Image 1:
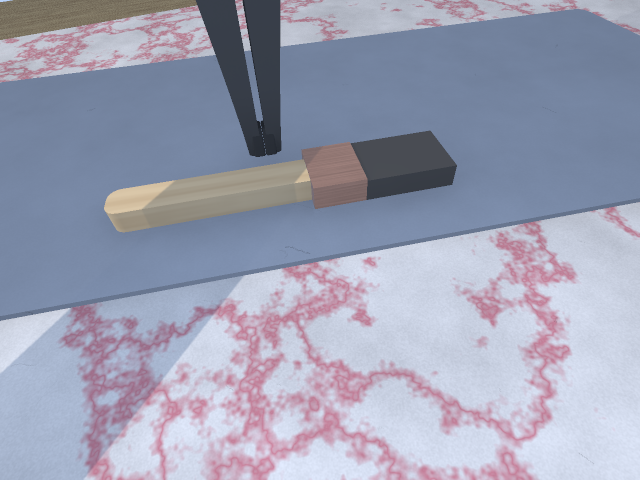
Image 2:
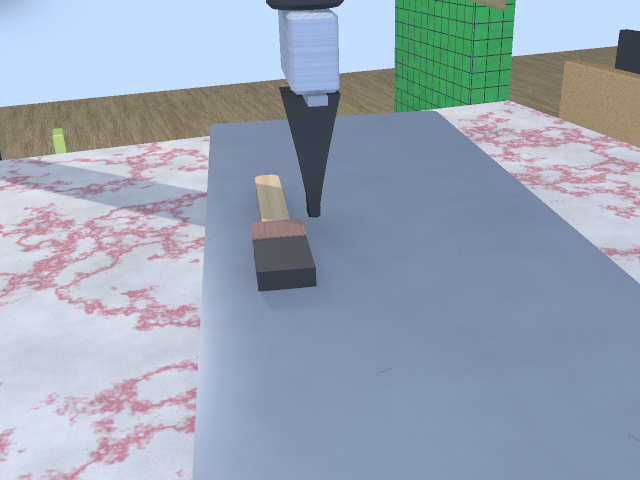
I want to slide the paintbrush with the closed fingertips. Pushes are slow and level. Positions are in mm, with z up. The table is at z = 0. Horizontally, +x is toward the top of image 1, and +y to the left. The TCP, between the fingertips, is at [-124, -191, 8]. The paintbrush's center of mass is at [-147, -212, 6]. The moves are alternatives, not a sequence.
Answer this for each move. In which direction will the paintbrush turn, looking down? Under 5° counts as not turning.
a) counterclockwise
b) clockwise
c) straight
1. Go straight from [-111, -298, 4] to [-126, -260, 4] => c
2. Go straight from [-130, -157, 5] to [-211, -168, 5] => a
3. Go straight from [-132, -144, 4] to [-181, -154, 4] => a
